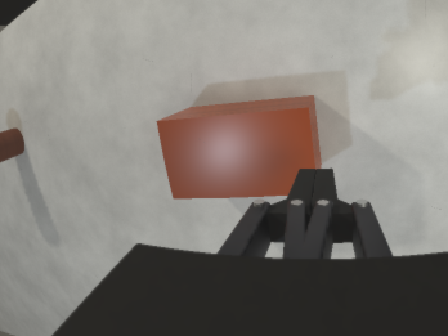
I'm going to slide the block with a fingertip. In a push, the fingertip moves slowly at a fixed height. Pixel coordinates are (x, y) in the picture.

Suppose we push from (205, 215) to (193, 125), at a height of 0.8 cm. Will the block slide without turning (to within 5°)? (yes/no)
no
